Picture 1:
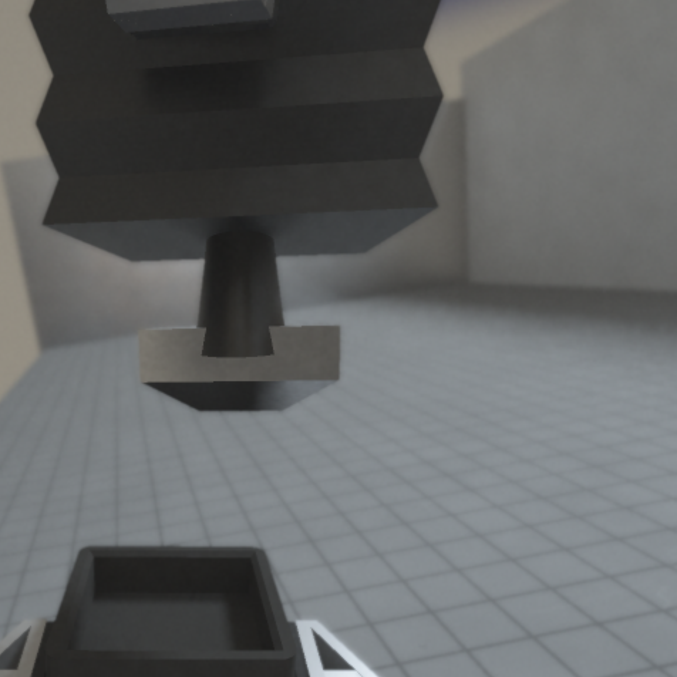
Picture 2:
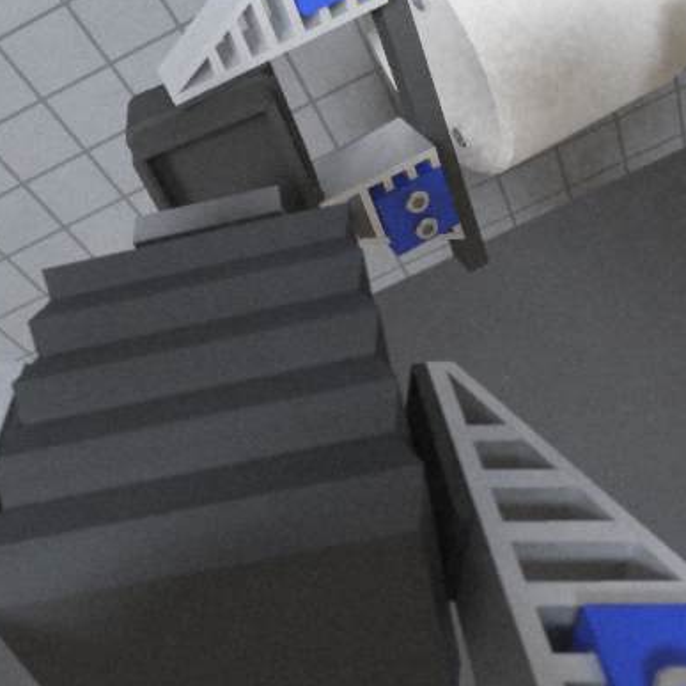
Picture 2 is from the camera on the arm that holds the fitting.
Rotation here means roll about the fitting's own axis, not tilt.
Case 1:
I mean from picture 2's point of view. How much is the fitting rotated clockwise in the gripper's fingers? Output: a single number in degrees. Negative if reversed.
-14.5
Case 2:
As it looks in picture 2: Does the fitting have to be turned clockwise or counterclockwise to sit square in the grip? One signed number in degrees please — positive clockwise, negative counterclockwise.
+14.5
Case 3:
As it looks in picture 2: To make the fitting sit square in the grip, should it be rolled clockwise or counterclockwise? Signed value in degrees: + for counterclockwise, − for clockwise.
-14.5
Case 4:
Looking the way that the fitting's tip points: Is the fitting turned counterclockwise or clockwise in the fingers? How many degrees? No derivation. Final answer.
Counterclockwise, 14.5°
